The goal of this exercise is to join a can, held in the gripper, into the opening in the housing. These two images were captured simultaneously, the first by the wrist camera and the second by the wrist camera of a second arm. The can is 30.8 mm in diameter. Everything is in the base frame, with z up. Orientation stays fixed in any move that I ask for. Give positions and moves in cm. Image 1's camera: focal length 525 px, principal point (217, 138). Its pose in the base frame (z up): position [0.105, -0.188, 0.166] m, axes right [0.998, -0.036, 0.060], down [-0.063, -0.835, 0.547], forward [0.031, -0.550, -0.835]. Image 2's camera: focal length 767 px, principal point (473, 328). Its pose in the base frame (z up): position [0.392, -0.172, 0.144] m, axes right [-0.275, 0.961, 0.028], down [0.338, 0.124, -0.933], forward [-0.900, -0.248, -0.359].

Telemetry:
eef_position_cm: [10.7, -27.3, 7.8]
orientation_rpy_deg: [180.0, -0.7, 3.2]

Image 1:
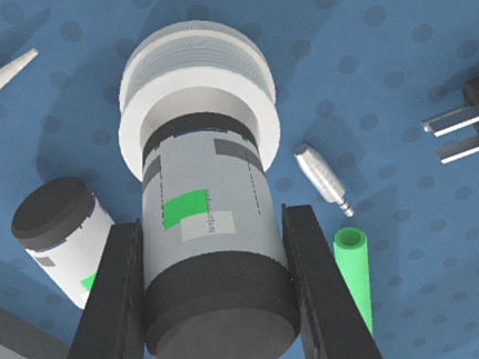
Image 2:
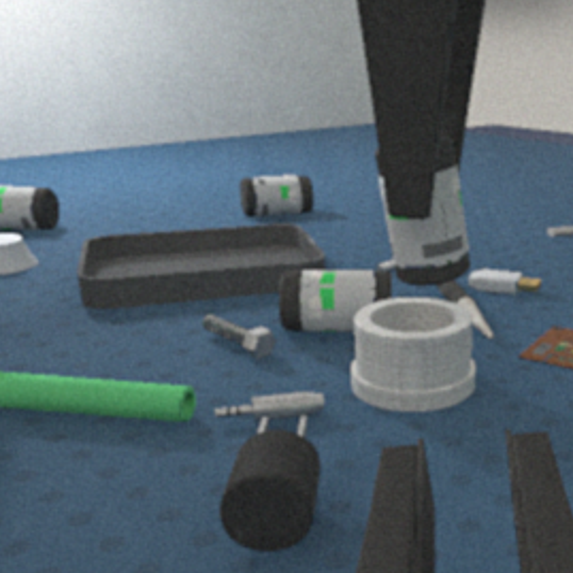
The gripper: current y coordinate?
-27.3
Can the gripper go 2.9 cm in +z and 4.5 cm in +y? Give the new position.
[10.7, -22.8, 10.7]
